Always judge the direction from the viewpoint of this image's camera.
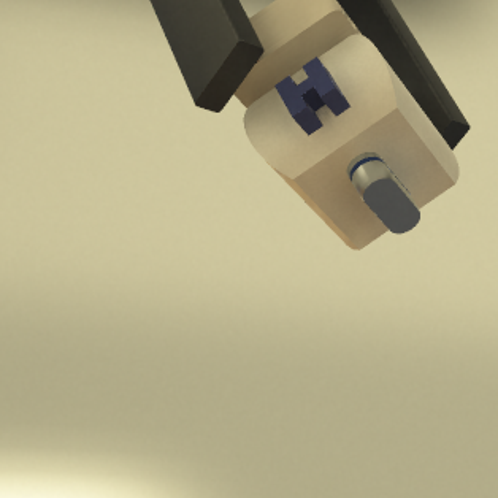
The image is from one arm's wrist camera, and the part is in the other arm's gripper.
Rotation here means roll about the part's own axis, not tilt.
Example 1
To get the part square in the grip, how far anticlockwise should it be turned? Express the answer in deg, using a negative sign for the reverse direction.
25
